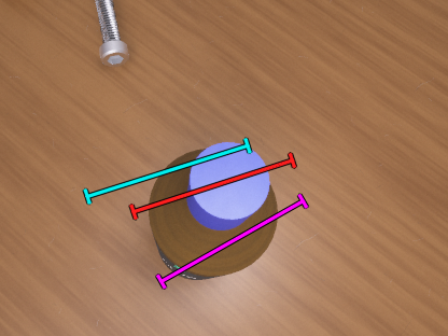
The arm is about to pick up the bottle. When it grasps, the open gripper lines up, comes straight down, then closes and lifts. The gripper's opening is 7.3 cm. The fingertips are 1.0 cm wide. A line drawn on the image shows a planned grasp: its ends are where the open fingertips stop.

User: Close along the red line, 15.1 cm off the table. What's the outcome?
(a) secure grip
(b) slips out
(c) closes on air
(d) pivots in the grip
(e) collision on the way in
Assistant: a
